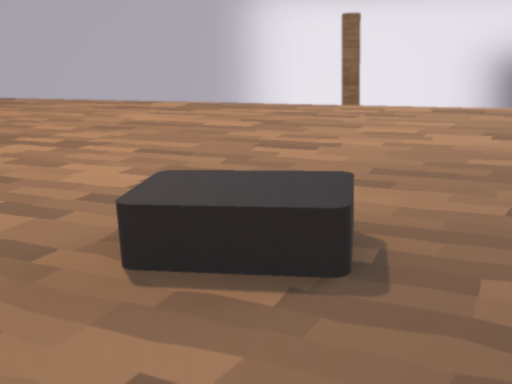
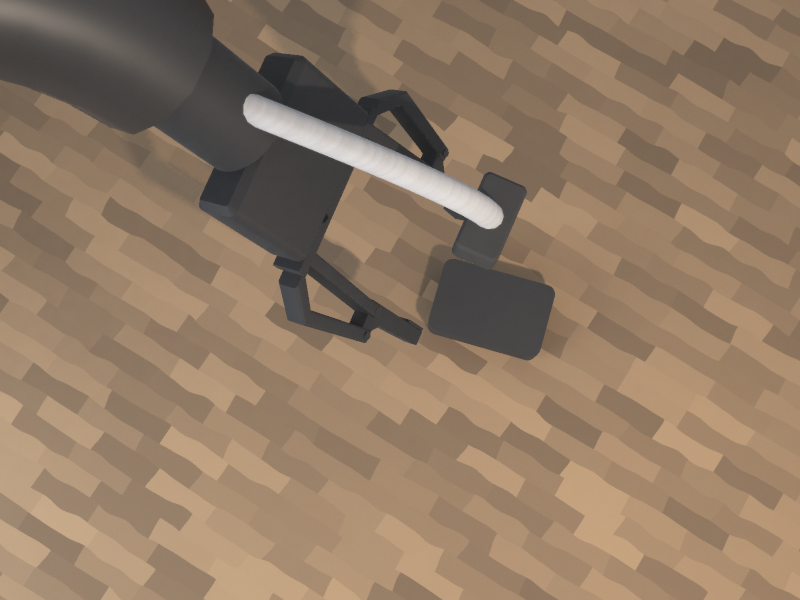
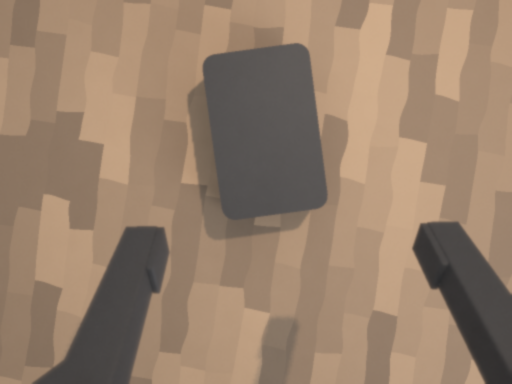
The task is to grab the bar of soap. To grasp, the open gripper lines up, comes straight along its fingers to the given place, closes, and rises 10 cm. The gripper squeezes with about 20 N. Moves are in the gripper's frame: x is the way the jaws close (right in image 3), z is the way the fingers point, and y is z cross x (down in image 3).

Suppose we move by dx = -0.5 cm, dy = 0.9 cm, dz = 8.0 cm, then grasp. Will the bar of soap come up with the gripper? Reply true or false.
true

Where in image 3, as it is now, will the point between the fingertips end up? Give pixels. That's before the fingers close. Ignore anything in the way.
(266, 133)

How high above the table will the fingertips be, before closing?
1.9 cm

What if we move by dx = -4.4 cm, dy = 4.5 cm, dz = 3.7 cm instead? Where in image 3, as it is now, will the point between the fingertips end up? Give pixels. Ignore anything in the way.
(177, 255)

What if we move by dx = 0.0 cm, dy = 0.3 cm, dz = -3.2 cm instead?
(302, 347)

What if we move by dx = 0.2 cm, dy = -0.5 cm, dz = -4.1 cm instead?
(322, 366)

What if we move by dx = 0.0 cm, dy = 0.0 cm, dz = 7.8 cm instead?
(276, 116)
